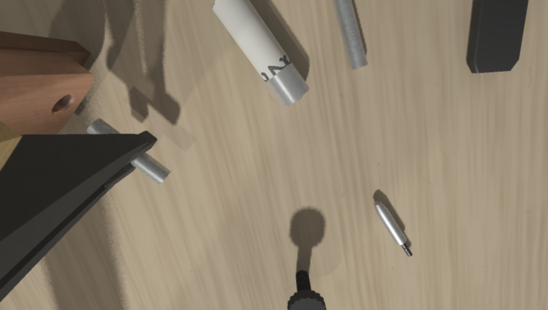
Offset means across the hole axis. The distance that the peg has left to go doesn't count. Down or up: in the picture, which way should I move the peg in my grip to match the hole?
down
